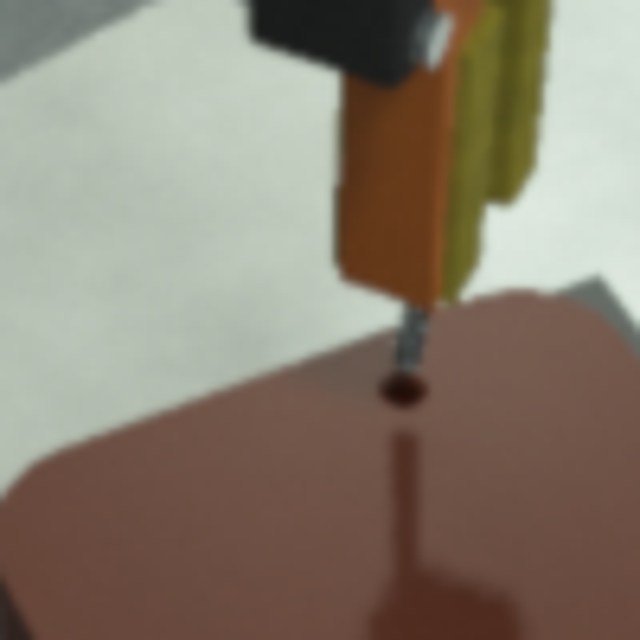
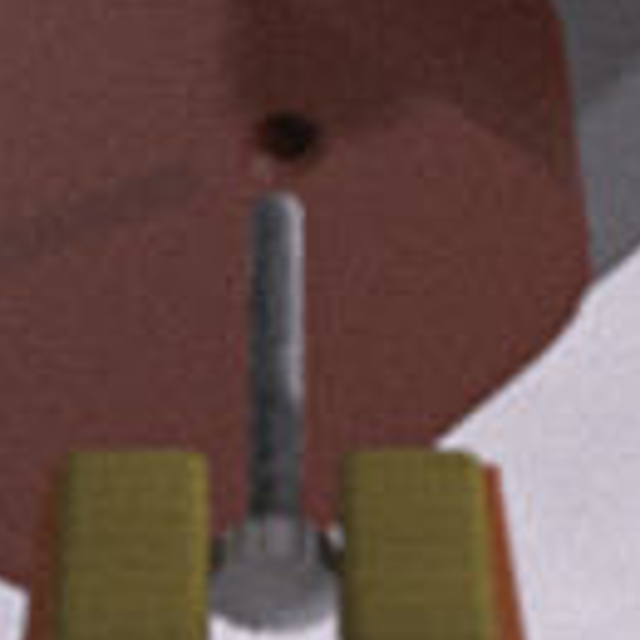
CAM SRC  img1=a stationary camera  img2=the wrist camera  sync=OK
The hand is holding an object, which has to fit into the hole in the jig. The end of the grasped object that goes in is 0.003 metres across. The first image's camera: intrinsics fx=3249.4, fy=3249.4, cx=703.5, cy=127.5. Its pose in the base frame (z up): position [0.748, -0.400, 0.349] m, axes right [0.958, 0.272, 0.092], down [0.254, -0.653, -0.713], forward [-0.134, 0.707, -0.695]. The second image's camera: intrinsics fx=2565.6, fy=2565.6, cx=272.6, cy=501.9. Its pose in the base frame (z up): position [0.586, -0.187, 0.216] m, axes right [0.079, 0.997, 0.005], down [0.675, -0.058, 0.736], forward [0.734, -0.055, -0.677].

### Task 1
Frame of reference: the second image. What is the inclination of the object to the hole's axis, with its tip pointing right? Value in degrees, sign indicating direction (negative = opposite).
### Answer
1
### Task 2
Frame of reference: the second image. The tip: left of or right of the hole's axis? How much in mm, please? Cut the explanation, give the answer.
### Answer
Left, 0.5 mm
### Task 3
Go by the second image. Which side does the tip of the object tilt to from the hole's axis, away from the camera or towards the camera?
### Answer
Towards
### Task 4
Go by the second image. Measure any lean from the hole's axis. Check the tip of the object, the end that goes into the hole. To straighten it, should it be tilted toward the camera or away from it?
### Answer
Away from it
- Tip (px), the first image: [407, 361]
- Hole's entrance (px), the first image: [403, 389]
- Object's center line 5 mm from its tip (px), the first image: [412, 329]
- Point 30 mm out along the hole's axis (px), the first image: [412, 181]
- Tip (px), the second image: [275, 210]
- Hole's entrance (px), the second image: [284, 145]
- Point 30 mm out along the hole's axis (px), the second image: [289, 527]
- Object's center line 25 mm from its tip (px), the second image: [274, 564]
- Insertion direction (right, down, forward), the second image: [-0.01, -0.74, 0.68]
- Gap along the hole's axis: 5.1 mm
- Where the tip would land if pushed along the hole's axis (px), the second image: [275, 152]
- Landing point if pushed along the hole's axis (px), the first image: [405, 395]
